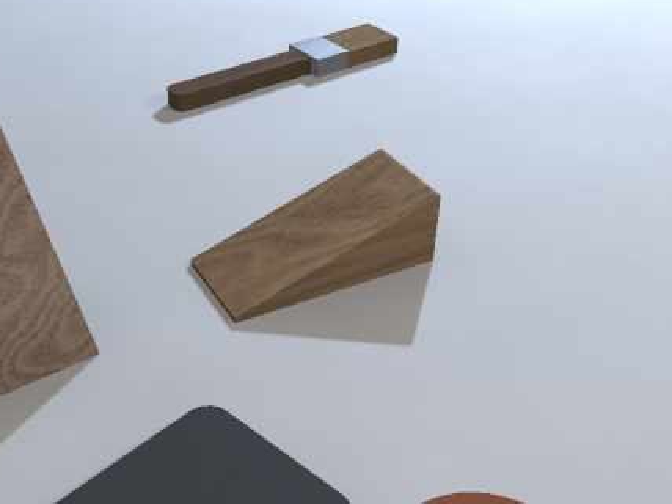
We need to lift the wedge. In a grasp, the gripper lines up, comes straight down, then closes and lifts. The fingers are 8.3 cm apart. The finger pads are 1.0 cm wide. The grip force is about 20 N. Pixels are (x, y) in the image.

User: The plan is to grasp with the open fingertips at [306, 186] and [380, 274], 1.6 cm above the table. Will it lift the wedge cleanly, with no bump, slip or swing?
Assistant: Yes
